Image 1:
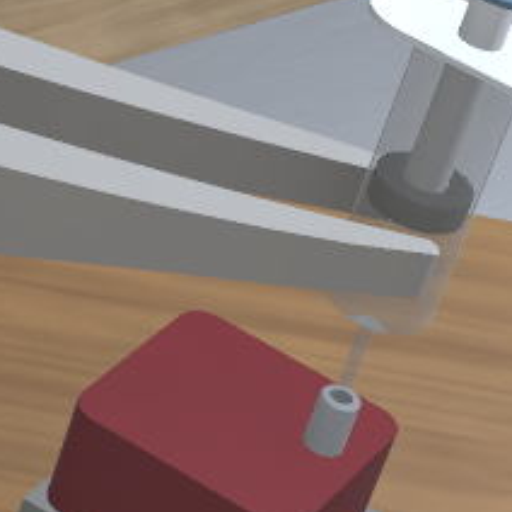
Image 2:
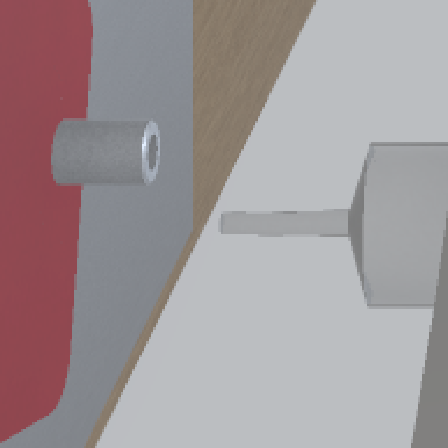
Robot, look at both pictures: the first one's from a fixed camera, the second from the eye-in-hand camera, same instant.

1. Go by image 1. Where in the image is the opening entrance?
[341, 396]

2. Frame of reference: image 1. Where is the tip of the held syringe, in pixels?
[345, 383]

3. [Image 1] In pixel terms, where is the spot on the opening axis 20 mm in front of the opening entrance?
[371, 320]

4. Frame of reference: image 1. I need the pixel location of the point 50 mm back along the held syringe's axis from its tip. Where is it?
[424, 181]

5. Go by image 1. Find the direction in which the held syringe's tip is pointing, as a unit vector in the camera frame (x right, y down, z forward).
[-0.24, 0.81, 0.53]

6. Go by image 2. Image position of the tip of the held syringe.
[221, 223]

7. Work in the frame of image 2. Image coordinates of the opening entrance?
[152, 152]

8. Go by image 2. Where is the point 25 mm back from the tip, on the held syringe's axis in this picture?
[399, 223]

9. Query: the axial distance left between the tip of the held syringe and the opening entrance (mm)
9.6 mm

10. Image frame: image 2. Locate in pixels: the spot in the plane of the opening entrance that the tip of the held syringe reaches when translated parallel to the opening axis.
[152, 223]

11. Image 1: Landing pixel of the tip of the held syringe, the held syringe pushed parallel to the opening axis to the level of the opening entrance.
[331, 420]

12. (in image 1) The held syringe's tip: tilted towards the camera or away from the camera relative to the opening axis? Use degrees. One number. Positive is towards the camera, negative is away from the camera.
0

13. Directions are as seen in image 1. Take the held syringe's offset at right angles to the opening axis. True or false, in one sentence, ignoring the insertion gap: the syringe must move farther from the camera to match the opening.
True, it must move farther from the camera.

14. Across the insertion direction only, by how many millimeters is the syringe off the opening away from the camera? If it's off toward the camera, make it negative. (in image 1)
-10.0 mm
